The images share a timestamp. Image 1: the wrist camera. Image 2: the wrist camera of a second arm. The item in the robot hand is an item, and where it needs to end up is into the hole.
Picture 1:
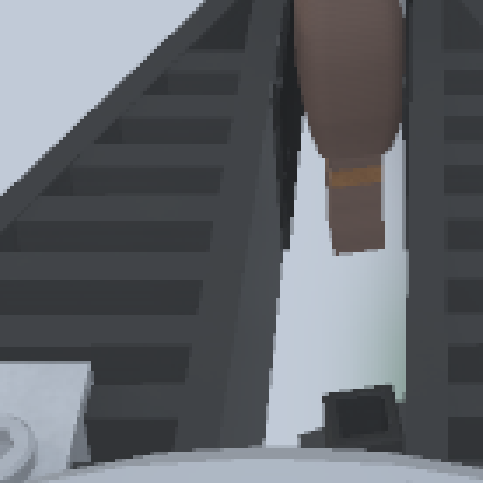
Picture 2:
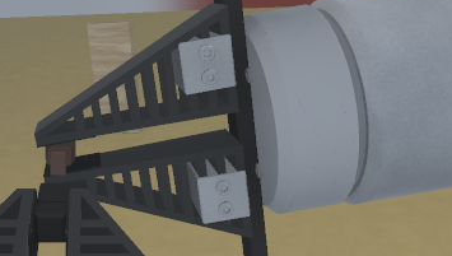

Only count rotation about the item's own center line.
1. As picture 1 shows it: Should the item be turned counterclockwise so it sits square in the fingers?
No
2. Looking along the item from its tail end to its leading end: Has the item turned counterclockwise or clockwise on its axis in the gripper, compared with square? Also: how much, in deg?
Counterclockwise, 11°
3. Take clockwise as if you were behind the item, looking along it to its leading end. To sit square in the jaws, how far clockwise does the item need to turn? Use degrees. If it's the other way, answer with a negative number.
11
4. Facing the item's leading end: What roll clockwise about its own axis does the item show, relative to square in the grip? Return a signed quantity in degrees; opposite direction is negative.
11
